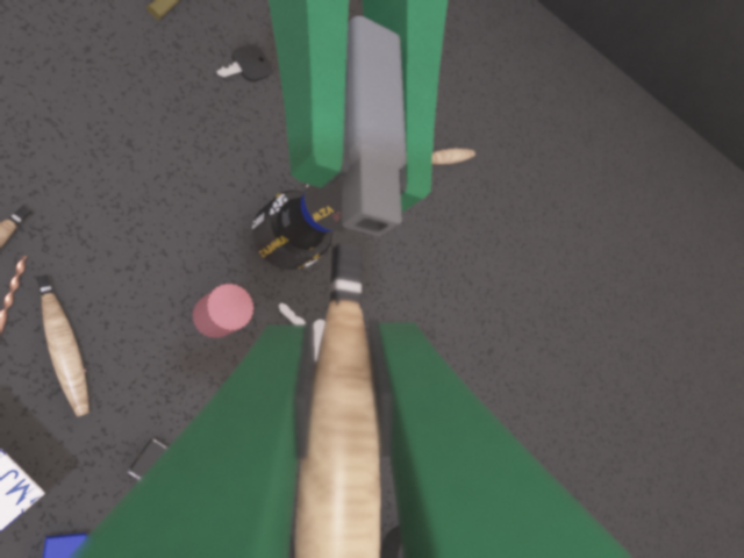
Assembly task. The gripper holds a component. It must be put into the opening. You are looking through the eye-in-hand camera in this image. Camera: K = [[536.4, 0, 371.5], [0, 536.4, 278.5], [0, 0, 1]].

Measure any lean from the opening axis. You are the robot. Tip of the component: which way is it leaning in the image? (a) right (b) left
a
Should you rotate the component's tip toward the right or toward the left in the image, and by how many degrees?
Toward the left, 2°
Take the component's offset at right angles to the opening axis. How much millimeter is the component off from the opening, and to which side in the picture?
4.5 mm to the left
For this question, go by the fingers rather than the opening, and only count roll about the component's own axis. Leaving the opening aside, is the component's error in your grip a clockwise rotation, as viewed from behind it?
Yes
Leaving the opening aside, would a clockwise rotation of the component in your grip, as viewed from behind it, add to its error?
Yes
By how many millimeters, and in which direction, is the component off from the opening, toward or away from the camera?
3.7 mm toward the camera
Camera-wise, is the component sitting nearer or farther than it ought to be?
nearer
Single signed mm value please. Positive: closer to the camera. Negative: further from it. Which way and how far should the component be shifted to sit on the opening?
-3.7
